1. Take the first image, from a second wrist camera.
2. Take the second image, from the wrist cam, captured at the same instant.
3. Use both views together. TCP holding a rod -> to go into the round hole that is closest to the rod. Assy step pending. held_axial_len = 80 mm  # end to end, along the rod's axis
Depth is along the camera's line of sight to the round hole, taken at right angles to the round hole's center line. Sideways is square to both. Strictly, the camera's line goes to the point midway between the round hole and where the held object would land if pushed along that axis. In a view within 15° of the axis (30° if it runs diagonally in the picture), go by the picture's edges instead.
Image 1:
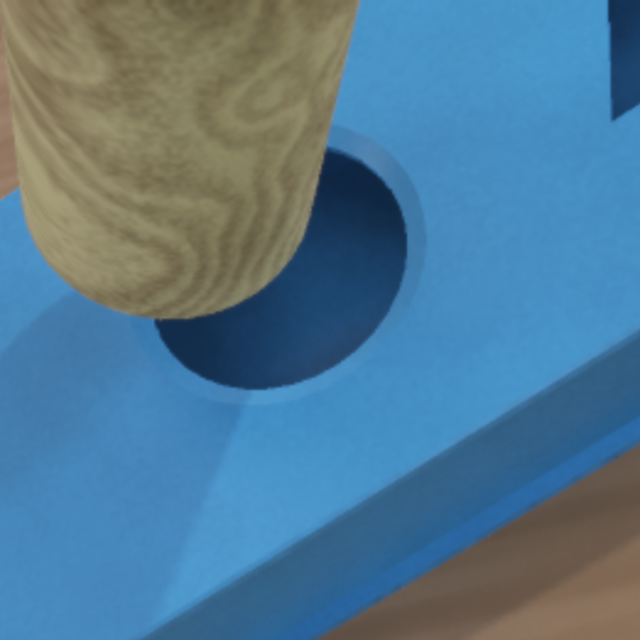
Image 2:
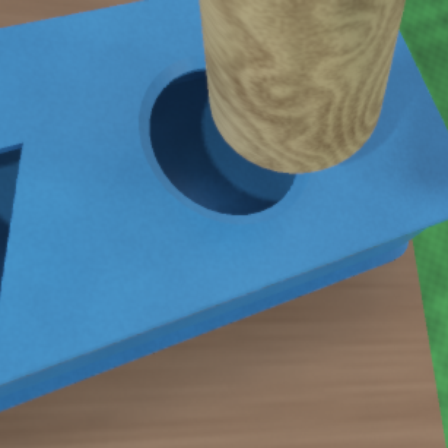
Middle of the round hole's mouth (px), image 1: x=270, y=259
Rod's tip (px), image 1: x=166, y=186
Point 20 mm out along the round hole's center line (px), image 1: x=206, y=156
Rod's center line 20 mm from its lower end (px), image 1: x=174, y=53
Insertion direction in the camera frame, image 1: [0.36, 0.27, 0.89]
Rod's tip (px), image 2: x=295, y=95
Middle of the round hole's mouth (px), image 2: x=228, y=137
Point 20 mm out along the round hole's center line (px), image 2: x=274, y=76
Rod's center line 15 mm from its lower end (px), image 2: x=299, y=36
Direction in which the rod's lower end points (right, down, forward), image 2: [-0.01, 0.28, 0.96]
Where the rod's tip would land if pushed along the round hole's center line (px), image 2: x=256, y=143
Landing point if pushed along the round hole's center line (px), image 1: x=222, y=268

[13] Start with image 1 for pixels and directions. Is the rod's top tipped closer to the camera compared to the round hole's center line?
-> Yes

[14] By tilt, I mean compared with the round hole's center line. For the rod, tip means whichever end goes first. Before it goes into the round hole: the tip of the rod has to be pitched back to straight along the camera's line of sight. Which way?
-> Toward the lens

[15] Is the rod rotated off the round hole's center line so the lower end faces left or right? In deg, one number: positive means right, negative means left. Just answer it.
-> -19

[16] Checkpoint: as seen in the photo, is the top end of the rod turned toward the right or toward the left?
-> right

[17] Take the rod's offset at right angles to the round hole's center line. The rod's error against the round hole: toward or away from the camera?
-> Away

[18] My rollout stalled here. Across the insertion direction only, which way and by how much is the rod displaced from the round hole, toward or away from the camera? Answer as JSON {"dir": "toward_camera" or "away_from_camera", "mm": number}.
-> {"dir": "away_from_camera", "mm": 2}

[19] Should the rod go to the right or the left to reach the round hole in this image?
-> The right

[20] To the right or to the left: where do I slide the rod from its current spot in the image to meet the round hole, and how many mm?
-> To the right, 4 mm

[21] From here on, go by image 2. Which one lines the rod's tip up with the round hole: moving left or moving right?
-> Left
